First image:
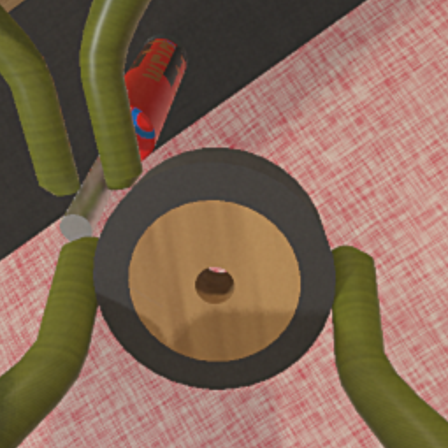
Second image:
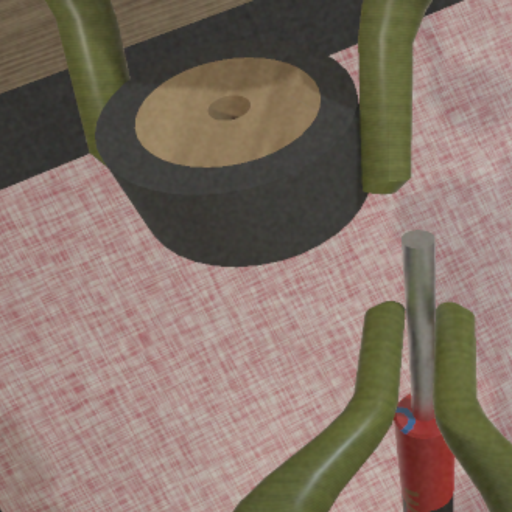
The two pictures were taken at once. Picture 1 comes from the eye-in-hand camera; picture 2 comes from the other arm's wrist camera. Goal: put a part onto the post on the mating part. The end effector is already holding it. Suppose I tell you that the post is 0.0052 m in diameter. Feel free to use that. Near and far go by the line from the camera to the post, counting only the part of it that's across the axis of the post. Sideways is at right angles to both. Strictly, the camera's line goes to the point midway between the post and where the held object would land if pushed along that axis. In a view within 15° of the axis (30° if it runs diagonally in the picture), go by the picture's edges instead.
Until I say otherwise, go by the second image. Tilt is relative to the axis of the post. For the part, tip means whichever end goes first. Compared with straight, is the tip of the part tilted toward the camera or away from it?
The tip is tilted 11.5° away from the camera.

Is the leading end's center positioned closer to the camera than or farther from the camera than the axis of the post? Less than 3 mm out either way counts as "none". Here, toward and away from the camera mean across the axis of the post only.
Farther

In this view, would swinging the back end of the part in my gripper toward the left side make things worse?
Yes
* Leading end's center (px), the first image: (220, 256)
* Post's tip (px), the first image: (76, 229)
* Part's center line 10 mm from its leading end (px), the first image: (216, 278)
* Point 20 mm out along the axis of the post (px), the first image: (39, 300)
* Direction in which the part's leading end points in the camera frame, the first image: [0.00, -0.44, 0.90]
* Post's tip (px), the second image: (418, 239)
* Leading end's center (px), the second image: (261, 187)
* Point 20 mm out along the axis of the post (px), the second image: (413, 101)
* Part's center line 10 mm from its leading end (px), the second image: (237, 127)
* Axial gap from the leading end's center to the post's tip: 6 mm
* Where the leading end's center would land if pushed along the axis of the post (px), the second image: (270, 221)
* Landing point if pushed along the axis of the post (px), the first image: (222, 237)
